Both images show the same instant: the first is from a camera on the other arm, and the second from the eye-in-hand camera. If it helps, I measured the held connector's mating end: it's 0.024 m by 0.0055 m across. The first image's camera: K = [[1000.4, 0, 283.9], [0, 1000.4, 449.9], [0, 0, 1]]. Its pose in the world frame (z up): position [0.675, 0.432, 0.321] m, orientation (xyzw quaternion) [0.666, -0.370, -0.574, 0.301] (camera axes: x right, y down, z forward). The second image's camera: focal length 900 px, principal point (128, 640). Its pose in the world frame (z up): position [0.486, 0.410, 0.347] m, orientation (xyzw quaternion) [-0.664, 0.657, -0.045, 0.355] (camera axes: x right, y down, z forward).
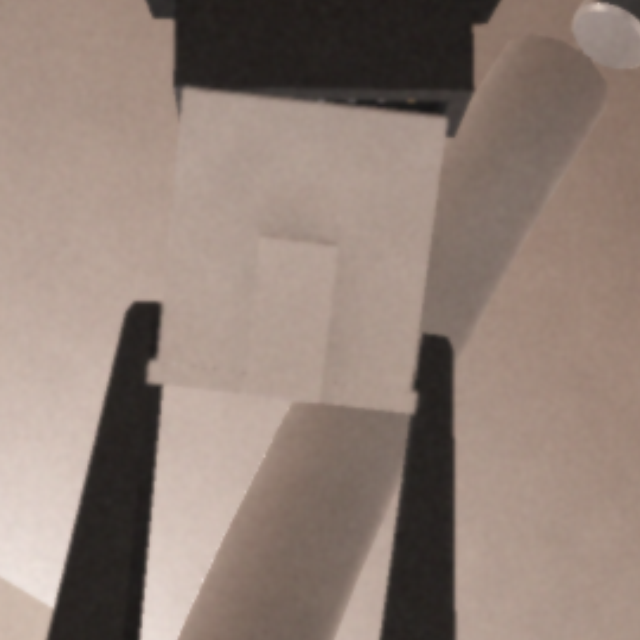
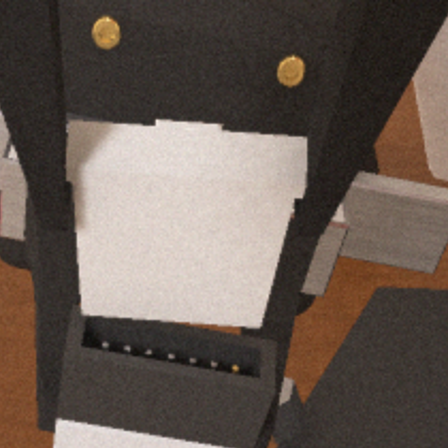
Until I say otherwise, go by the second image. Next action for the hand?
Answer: Tilt the held connector's back end 4 degrees right and 18 degrees away from the camera, pivoting on its leading end. Turn it 2 degrees clockwise, as seen from its back end. Move the held connector 1 mm right and 6 mm toward the camera. Then push it straight in.

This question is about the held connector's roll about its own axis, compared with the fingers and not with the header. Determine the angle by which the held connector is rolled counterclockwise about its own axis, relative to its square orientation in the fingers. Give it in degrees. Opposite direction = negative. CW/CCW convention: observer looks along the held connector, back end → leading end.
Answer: -3

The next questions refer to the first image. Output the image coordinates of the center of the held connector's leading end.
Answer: (315, 106)

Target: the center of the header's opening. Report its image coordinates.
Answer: (321, 113)

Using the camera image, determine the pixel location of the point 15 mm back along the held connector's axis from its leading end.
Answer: (296, 269)

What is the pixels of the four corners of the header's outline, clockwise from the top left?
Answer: (196, 97), (448, 101), (438, 127), (200, 124)

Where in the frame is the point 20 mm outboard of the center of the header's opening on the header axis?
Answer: (321, 310)

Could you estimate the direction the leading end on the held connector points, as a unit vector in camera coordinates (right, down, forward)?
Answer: [0.11, -0.98, -0.16]

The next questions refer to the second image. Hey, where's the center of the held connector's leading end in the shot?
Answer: (172, 304)

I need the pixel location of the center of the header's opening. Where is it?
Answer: (173, 347)

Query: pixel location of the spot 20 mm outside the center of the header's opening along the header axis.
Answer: (205, 213)

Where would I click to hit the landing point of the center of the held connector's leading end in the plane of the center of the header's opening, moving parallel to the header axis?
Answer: (169, 317)

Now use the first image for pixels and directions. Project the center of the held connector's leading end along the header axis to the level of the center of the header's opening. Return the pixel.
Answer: (315, 84)
